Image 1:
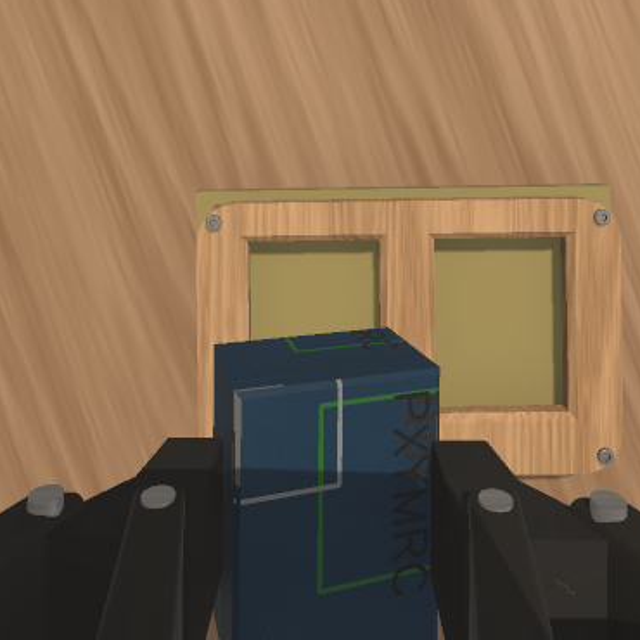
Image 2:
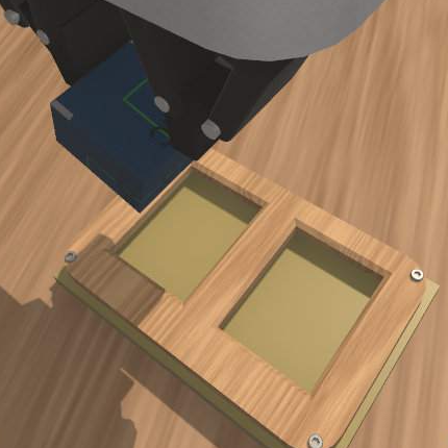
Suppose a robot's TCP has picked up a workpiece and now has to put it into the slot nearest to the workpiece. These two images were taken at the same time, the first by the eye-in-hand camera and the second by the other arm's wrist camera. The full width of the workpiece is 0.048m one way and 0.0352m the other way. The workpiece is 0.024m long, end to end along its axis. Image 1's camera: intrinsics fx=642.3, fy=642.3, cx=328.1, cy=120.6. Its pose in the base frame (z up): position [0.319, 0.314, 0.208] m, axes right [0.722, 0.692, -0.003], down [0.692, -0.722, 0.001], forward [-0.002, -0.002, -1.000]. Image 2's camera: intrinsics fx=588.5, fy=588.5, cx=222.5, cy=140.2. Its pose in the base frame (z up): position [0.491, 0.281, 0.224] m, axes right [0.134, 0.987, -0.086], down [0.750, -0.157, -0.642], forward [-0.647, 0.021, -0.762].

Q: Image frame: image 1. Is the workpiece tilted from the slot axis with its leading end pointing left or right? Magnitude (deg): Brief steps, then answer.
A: Leading end at (302, 456)
20 mm back along its center line: (334, 515)
If it were straight, that would be at (297, 519)
The difference has a component of 37.6 px right
At about 6.02 px/mm, that's 37.6 / 6.02 = 6.2 mm
Its tail end leans asin(6.2 / 20) = 18° that way, so its leading end points left
=> 18° left
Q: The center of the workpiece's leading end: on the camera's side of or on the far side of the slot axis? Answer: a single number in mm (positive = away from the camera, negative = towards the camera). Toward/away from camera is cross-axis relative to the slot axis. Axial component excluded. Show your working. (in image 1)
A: Image 1: leading end at (302, 456), slot at (314, 329)
Image 2: leading end at (150, 129), slot at (186, 225)
Let g be the gap along the axis, d the offset away from image 1's camera, and s the offset to the right in image 1
s ≈ -0.5 mm
In image 1 it looks 23.7 mm out along the axis: 0.31 g + 0.95 d = 23.7
In image 2 it looks 33.0 mm out along the axis: 0.54 g - 0.45 d - 0.71 s = 33.0
Solving: g = 63.9 mm, d = 4.1 mm
=> 4.1
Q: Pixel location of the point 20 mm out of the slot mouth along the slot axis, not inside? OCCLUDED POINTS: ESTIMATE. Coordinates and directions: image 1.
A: (312, 354)
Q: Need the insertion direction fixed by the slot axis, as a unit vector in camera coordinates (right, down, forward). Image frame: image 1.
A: [0.00, 0.00, 1.00]
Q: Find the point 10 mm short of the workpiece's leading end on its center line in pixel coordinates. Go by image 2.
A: (152, 113)
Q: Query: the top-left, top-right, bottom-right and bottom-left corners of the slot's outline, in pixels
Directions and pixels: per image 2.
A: (190, 162), (262, 204), (182, 300), (108, 247)
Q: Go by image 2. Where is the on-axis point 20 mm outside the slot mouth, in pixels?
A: (180, 197)
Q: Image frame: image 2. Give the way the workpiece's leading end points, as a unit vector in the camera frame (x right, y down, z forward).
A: [-0.16, 0.47, 0.87]
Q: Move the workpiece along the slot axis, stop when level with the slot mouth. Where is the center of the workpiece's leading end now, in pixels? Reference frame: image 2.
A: (178, 231)
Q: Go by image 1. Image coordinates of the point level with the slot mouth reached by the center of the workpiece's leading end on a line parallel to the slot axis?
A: (311, 343)
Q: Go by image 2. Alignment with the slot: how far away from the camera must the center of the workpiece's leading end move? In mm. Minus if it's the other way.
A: 1.8
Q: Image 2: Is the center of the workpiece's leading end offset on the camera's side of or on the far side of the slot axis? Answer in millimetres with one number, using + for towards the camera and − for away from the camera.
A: 1.8
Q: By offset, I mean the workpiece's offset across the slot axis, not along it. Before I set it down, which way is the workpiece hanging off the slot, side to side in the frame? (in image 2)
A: Left
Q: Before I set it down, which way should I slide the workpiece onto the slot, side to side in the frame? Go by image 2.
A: Right
